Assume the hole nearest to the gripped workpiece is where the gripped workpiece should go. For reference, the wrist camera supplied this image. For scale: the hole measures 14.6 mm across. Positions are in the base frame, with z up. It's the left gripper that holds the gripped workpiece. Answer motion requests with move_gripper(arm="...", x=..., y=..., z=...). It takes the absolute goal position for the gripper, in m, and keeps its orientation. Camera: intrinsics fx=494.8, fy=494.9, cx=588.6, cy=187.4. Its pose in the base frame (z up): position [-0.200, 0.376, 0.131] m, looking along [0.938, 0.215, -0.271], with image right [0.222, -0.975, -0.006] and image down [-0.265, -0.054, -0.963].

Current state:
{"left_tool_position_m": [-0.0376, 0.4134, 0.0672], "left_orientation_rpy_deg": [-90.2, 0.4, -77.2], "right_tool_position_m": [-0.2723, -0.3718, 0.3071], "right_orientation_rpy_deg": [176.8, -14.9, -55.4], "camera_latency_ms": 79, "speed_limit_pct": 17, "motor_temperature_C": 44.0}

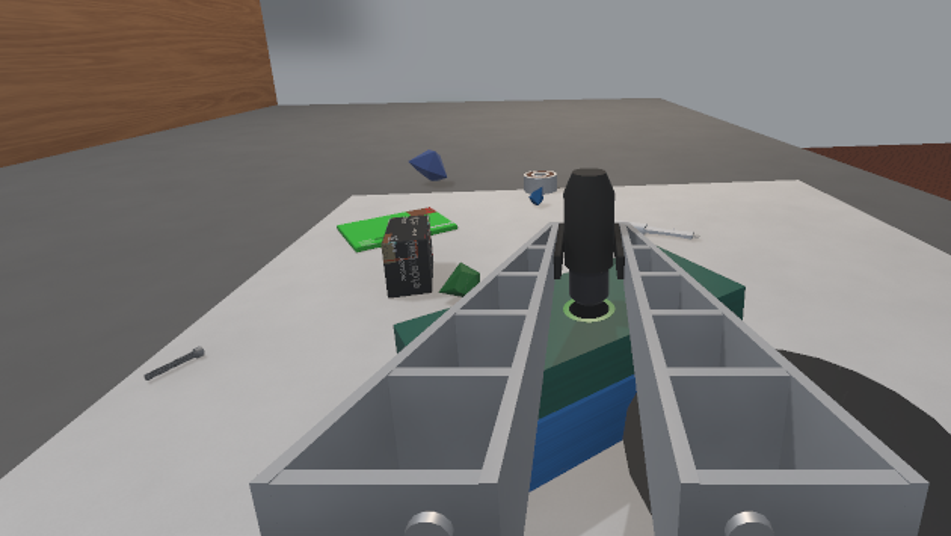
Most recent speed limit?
17%
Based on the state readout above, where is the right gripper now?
[-0.2723, -0.3718, 0.3071]
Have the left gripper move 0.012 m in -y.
move_gripper(arm="left", x=-0.0376, y=0.4014, z=0.0672)
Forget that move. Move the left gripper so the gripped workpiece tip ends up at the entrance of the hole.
move_gripper(arm="left", x=-0.0376, y=0.4134, z=0.0634)
